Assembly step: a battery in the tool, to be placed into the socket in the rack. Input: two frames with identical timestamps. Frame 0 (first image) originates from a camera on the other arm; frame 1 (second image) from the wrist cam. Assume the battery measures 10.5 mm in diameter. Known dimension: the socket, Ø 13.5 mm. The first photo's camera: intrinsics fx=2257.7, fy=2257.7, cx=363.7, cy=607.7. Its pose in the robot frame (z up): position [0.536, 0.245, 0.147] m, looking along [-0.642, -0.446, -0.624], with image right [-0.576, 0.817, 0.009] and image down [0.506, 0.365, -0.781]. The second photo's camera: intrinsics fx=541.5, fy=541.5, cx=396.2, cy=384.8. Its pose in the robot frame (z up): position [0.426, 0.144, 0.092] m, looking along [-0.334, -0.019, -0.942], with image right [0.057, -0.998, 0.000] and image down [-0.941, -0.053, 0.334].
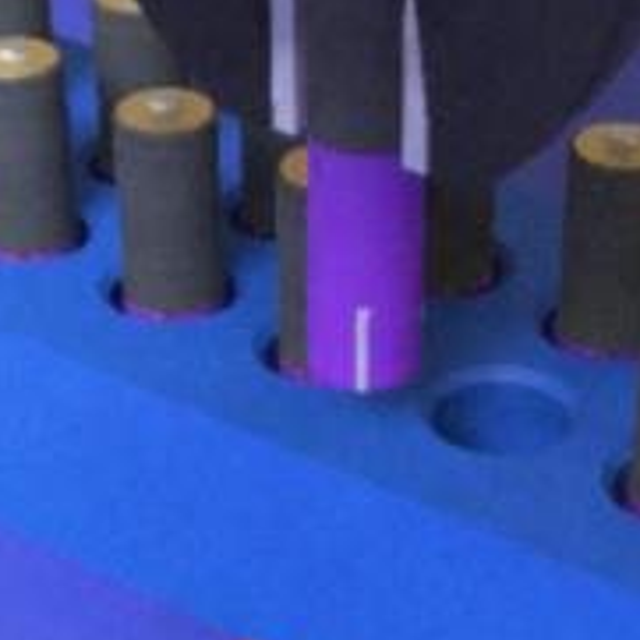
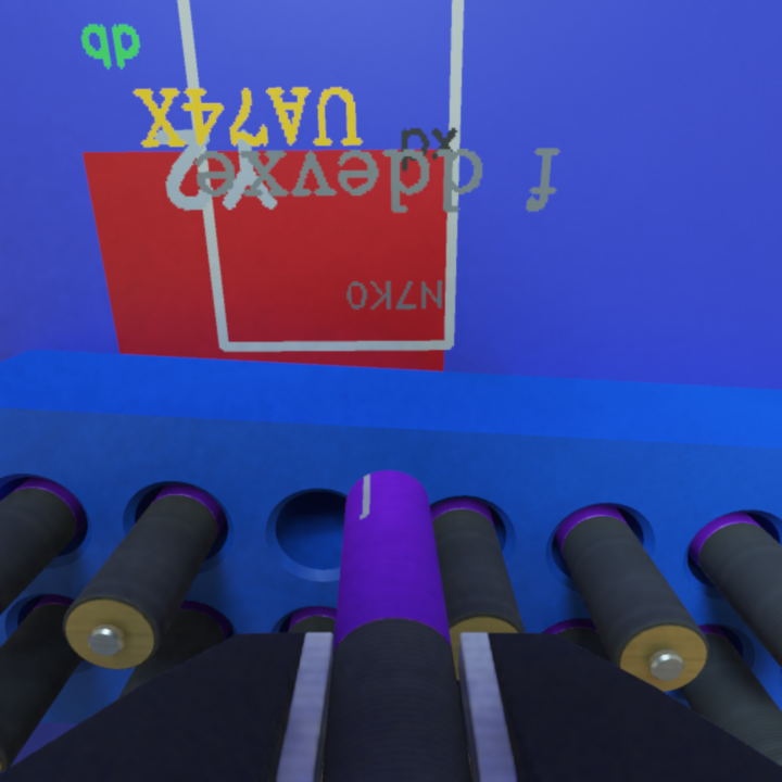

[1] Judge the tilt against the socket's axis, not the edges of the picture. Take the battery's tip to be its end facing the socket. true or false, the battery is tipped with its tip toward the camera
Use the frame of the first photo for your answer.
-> true

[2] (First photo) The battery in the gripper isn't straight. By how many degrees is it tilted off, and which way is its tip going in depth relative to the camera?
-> 3.8°, tip toward the camera

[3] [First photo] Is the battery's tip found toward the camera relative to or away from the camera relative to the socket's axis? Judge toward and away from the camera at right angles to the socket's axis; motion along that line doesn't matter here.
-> toward

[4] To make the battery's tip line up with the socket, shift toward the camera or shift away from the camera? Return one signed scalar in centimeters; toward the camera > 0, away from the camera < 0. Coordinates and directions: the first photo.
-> -0.33

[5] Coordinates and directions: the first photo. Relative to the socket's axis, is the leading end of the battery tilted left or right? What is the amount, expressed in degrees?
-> 0.2 deg right

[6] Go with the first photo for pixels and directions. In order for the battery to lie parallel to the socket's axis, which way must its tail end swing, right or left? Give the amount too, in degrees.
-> 0.2 deg right
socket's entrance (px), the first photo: [501, 409]
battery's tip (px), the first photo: [364, 366]
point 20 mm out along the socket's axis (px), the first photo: [511, 225]
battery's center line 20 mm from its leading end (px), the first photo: [366, 167]
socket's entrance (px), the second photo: [320, 536]
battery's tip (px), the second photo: [387, 504]
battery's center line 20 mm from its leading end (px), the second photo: [391, 631]
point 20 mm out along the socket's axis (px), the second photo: [296, 646]
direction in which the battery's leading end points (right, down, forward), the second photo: [-0.04, -0.39, 0.92]
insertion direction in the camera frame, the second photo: [0.00, -0.33, 0.94]
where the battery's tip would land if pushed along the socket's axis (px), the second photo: [388, 478]
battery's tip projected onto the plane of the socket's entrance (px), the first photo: [363, 424]

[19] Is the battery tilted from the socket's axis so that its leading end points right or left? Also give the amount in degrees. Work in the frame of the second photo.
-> 2.5 deg left

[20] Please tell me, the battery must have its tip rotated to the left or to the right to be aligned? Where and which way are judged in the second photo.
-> To the right.
